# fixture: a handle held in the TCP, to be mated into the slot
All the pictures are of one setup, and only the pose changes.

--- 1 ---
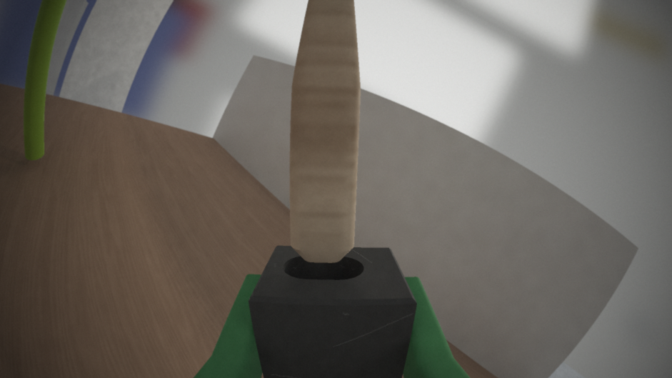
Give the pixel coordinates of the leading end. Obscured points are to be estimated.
(322, 258)

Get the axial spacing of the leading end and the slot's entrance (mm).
3 mm

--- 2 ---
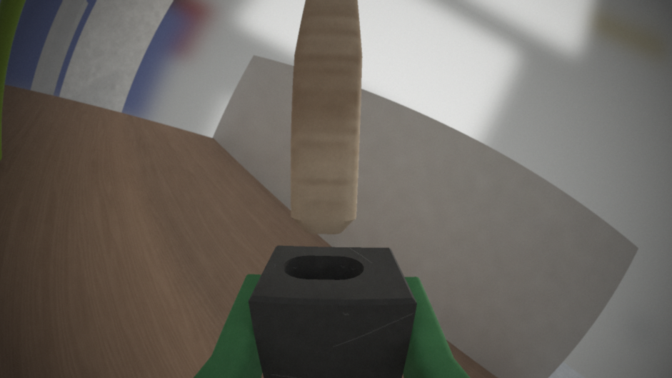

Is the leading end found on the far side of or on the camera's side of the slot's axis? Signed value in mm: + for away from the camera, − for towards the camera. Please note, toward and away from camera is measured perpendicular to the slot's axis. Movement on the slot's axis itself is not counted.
0

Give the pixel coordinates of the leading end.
(323, 230)

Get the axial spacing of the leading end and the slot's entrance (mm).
11 mm

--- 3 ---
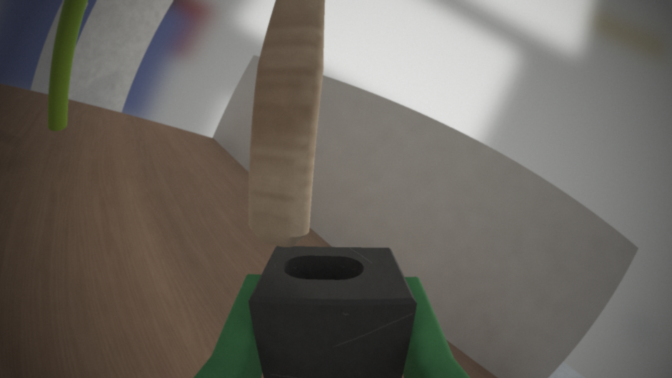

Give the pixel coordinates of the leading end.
(278, 241)

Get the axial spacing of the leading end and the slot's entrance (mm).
7 mm

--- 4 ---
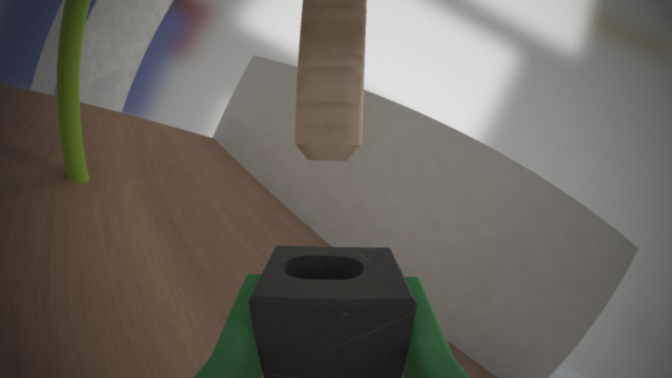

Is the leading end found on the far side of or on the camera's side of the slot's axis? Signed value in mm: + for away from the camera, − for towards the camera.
2

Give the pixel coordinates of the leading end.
(327, 159)

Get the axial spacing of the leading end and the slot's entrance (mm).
29 mm

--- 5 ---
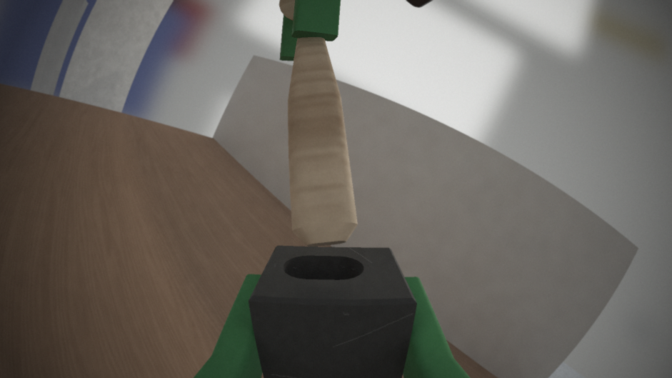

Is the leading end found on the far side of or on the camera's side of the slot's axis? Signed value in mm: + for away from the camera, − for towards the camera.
-3

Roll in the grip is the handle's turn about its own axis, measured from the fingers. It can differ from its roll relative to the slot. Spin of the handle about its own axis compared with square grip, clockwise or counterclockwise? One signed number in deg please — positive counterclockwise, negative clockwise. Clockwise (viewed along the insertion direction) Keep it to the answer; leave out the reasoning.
-21

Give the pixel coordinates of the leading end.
(326, 243)

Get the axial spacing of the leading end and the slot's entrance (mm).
8 mm

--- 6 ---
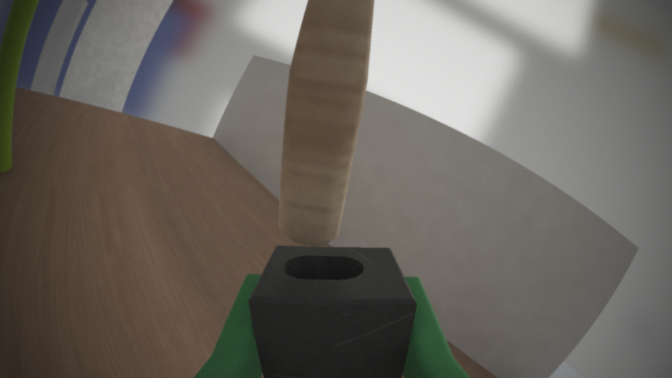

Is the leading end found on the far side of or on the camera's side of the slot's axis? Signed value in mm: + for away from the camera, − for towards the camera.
6

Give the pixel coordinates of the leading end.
(307, 238)

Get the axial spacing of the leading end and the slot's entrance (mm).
6 mm

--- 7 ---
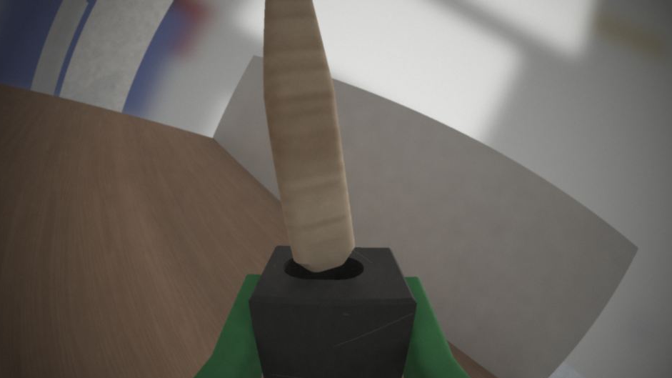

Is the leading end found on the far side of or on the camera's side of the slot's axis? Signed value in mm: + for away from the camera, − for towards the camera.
-1

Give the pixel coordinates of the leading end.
(326, 264)

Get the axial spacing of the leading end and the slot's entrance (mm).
1 mm

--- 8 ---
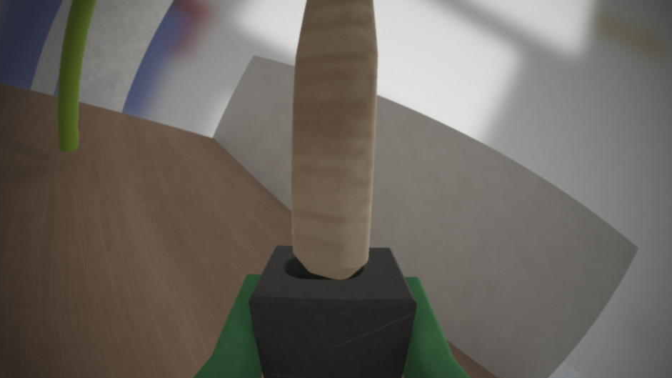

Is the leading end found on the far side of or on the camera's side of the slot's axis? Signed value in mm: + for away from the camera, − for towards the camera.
-14

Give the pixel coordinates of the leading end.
(329, 271)

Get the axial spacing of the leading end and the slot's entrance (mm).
6 mm
